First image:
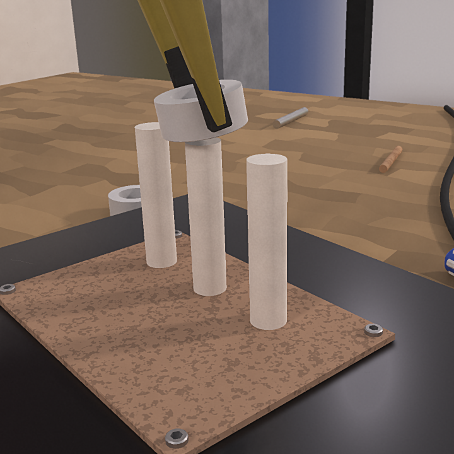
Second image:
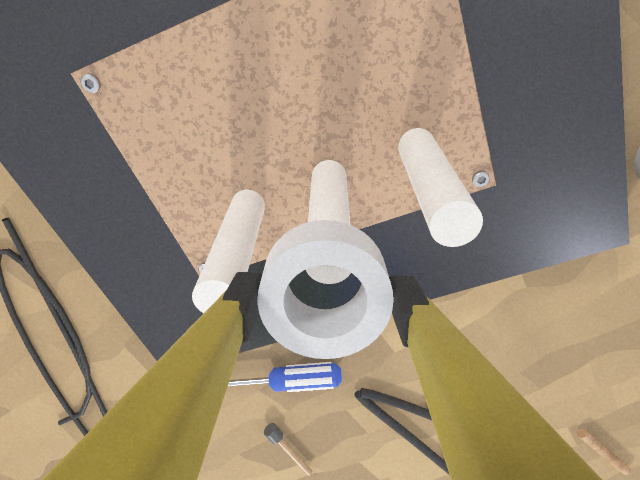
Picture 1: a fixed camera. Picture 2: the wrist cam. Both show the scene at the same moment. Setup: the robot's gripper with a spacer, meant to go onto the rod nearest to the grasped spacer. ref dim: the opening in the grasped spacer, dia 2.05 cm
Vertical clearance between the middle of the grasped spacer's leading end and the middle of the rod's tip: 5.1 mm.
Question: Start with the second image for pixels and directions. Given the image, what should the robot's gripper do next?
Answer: Tilt the spacer's back end 8° away from the camera, pivoting on its leading end. Then push it straight on.
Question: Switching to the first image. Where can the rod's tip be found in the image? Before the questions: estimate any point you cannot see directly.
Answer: [202, 140]
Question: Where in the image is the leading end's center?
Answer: [204, 128]
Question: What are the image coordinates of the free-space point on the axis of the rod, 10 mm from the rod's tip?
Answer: [201, 114]
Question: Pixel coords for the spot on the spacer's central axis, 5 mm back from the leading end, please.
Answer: [202, 115]
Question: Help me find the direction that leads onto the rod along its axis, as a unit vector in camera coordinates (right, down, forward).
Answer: [0.03, 0.93, 0.37]
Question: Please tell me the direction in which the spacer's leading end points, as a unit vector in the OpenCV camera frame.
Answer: [0.18, 0.90, 0.40]
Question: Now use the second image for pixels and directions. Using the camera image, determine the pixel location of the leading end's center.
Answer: [325, 276]
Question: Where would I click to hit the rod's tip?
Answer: [329, 263]
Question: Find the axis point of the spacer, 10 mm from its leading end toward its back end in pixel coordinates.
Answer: [325, 294]
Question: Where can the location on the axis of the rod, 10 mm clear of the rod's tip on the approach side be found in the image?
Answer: [329, 285]
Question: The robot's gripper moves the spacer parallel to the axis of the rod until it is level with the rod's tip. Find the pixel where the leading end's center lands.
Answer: [325, 266]
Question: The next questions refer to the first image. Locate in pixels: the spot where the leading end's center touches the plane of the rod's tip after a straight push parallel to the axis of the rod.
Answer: [205, 141]
